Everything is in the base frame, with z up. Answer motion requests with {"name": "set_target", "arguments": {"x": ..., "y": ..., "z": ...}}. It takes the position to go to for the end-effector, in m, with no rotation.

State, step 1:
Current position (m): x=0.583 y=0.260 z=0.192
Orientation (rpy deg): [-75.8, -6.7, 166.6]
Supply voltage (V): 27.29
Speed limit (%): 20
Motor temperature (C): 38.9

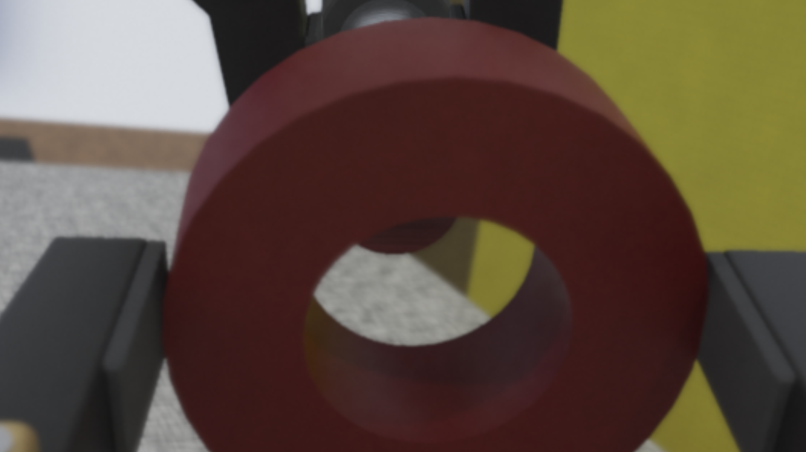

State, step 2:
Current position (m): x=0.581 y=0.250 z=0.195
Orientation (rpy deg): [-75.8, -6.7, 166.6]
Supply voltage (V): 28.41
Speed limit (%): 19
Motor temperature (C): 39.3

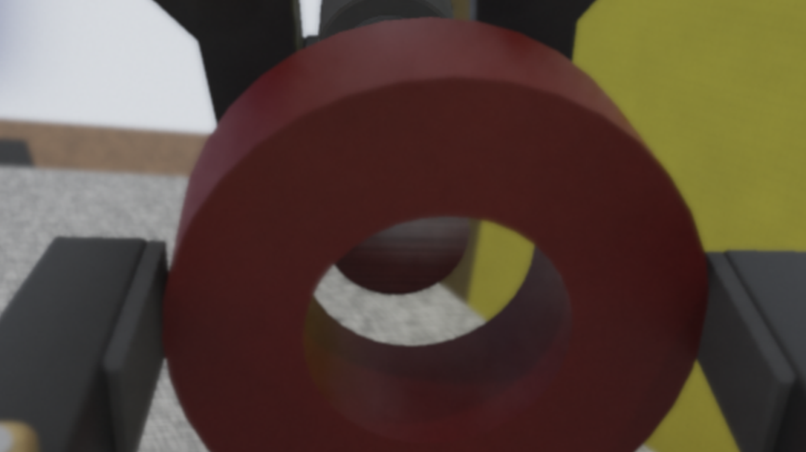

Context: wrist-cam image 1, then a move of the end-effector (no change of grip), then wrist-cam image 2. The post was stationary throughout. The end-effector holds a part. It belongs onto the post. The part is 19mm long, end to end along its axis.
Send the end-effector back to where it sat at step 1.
{"name": "set_target", "arguments": {"x": 0.583, "y": 0.260, "z": 0.192}}

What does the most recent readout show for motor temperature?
39.3 C
